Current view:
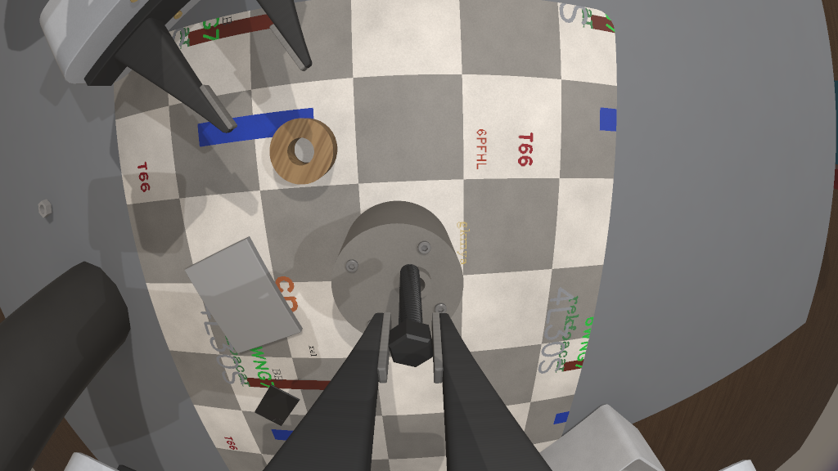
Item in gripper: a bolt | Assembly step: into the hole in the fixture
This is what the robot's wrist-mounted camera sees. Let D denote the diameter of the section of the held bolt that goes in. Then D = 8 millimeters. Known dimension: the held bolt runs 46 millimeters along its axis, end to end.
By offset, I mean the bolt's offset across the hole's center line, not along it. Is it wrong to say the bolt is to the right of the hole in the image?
Yes
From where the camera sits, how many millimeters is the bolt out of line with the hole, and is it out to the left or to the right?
2.1 mm, to the left
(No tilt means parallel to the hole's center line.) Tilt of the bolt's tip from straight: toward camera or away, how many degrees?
Toward, 7°
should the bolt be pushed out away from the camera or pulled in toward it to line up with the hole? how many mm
pushed out away from the camera, 14.7 mm
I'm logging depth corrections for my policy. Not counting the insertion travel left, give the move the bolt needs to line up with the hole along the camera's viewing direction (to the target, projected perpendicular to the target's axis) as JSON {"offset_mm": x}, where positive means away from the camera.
{"offset_mm": 14.7}
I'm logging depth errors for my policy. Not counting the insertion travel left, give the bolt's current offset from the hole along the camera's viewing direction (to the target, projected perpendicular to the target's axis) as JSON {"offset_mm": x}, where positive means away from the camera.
{"offset_mm": -14.7}
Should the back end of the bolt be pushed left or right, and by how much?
Right, 2°
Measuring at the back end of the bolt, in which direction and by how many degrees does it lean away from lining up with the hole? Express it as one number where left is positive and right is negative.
+2°
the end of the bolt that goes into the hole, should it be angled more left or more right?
left
